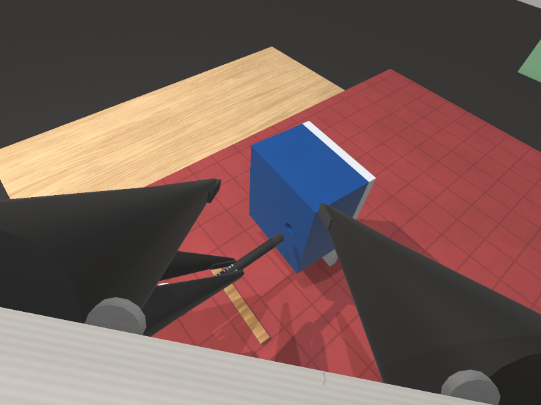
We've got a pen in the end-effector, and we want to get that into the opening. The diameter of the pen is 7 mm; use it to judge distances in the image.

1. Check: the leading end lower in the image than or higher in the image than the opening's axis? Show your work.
Leading end at [281, 236], opening at [289, 227]
Gap along the axis ≈ 8.1 mm
Pushed straight in, it lands at [290, 231]
Its miss has a component of 3.8 px toward the bottom of the picture
Scale that way ≈ 1.34 px/mm
Offset = 3.8 / 1.34 = 2.8 mm
So: Lower
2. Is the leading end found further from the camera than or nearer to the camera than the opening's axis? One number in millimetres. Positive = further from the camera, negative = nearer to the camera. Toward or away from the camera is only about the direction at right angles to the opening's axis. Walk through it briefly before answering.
Leading end at [281, 236], opening at [289, 227]
Gap along the axis ≈ 8.1 mm
Pushed straight in, it lands at [290, 231]
Its miss has a component of 0.7 px further from the camera
Scale that way ≈ 0.55 px/mm
Offset = 0.7 / 0.55 = 1.3 mm
So: 1.3
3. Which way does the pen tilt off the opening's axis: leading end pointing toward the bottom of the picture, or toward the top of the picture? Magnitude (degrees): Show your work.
Leading end at [281, 236]
30 mm back along its center line: [250, 258]
If it were straight, that would be at [247, 256]
The difference has a component of 2.6 px toward the bottom of the picture
At about 1.43 px/mm, that's 2.6 / 1.43 = 1.8 mm
Its back end leans asin(1.8 / 30) = 3° that way, so its leading end points toward the top of the picture
So: Up, 3°
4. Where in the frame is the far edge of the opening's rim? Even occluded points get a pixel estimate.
[286, 229]
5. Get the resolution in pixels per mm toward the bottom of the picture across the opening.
1.3
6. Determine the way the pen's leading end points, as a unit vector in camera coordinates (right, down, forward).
[0.75, -0.45, 0.48]
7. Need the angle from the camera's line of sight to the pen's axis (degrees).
63°
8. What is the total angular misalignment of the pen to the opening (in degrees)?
6°
